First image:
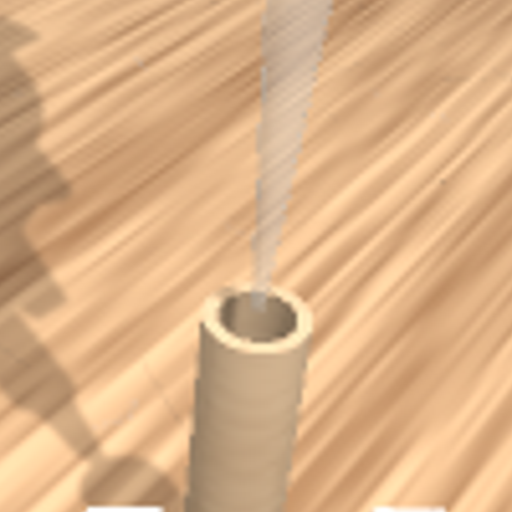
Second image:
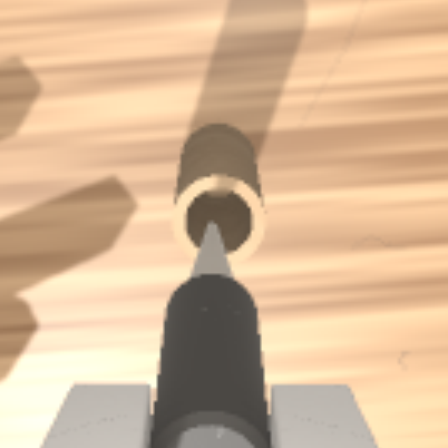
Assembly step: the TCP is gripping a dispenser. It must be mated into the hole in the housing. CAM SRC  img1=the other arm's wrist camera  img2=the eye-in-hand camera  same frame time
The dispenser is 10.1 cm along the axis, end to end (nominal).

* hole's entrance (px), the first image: (257,316)
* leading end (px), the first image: (257,307)
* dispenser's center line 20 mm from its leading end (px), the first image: (274,178)
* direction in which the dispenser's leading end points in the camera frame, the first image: [-0.11, 0.76, 0.65]
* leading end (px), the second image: (212,227)
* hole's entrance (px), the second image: (218,221)
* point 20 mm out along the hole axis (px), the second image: (219,249)
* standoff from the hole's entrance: 2.5 mm
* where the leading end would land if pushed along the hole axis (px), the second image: (212,224)
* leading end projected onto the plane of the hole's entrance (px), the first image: (255,321)

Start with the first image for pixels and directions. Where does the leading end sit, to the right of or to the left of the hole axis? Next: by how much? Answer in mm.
left, 0.2 mm

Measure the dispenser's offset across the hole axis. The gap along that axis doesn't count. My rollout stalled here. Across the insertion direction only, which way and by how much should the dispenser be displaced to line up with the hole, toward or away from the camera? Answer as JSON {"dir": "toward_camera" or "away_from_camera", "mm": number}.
{"dir": "away_from_camera", "mm": 1.1}

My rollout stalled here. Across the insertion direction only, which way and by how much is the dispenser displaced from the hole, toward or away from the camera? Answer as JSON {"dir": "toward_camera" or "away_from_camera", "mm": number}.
{"dir": "toward_camera", "mm": 1.1}

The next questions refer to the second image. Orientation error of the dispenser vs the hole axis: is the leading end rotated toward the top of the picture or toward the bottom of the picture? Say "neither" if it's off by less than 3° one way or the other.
neither

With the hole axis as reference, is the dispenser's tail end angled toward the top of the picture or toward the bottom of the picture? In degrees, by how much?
down, 0.6°
